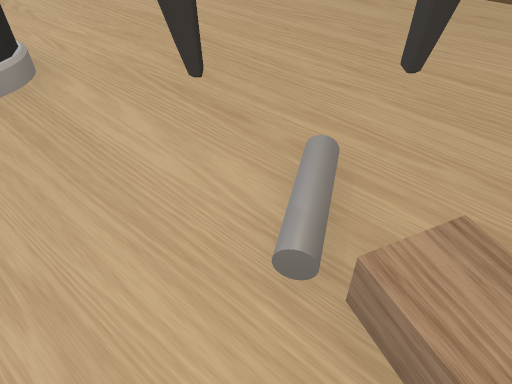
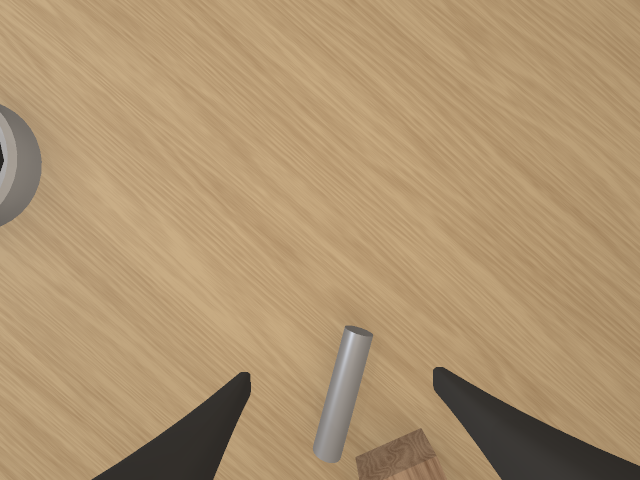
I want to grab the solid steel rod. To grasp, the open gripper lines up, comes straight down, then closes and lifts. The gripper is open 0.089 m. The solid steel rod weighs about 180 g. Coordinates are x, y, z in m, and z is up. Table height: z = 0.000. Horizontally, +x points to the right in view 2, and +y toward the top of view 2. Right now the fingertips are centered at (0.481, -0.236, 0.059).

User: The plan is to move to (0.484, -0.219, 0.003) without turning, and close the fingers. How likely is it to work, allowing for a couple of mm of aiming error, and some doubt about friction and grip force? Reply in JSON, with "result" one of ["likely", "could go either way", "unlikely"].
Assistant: {"result": "unlikely"}

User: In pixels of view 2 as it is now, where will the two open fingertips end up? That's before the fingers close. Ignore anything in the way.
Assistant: (274, 319) and (406, 315)

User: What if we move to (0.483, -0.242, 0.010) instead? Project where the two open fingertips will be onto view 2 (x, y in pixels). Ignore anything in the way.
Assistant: (271, 356) and (408, 352)

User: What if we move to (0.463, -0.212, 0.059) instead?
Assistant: (214, 332) and (396, 328)

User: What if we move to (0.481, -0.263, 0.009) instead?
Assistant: (267, 389) and (404, 386)

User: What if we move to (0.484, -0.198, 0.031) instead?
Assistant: (267, 295) and (419, 291)
